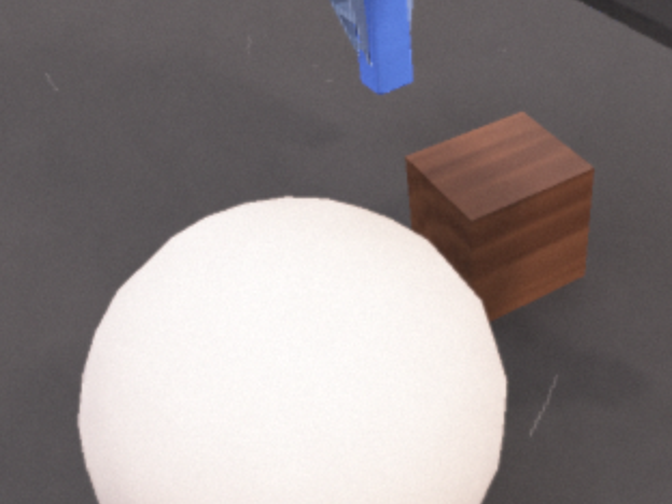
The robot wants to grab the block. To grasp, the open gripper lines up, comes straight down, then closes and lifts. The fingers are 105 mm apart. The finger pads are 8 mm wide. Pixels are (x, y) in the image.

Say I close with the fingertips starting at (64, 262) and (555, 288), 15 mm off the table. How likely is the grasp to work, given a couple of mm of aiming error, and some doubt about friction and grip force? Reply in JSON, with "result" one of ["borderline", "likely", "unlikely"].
{"result": "unlikely"}
